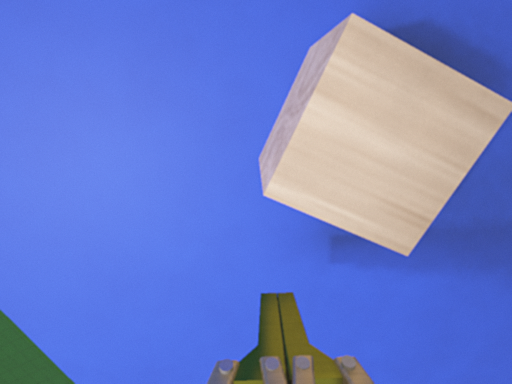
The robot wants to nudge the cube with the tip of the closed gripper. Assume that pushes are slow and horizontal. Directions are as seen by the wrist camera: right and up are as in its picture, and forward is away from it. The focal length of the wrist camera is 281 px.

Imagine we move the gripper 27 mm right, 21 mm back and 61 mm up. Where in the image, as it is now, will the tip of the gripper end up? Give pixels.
(348, 179)

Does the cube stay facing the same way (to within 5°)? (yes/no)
yes

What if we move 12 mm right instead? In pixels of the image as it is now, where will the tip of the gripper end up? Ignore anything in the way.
(301, 309)

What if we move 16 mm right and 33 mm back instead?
(329, 347)
